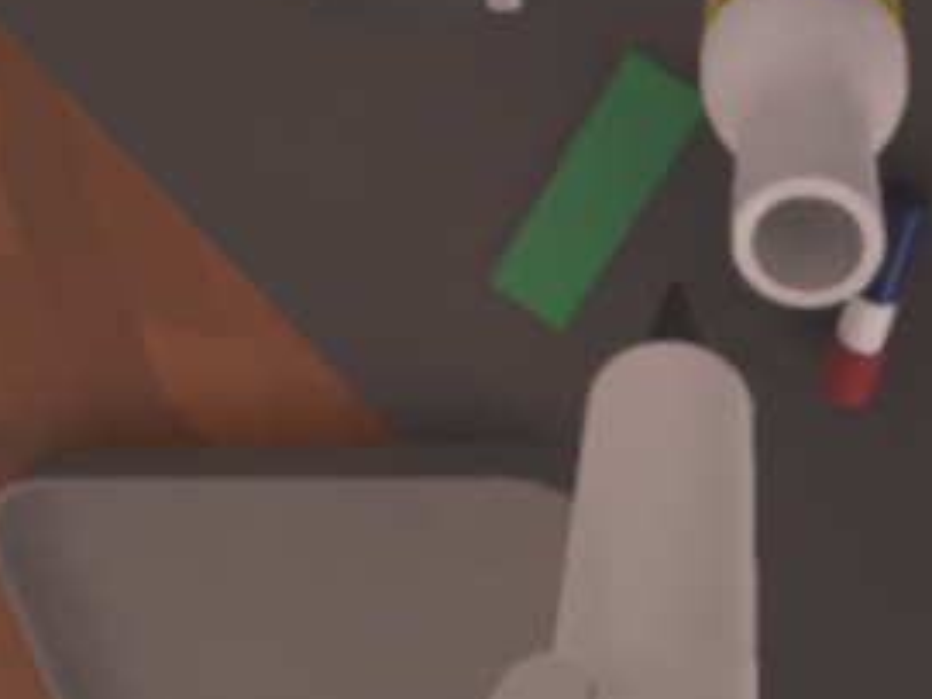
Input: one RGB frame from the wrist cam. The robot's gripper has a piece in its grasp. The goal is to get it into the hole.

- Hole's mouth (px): (807, 244)
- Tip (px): (677, 288)
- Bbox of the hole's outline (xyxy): [750, 194, 864, 292]
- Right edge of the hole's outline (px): (864, 248)
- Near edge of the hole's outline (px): (810, 194)
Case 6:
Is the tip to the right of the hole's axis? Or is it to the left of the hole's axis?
Left
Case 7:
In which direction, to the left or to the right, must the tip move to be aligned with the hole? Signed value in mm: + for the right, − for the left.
14.4
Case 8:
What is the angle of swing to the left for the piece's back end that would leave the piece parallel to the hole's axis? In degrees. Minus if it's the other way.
2
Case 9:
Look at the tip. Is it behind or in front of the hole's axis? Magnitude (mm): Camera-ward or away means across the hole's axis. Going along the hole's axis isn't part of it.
Behind, 5.6 mm
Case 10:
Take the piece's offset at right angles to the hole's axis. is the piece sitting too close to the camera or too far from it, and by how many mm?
too far from the camera, 5.6 mm
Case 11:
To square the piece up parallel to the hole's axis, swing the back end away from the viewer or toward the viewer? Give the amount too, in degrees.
Away, 1°
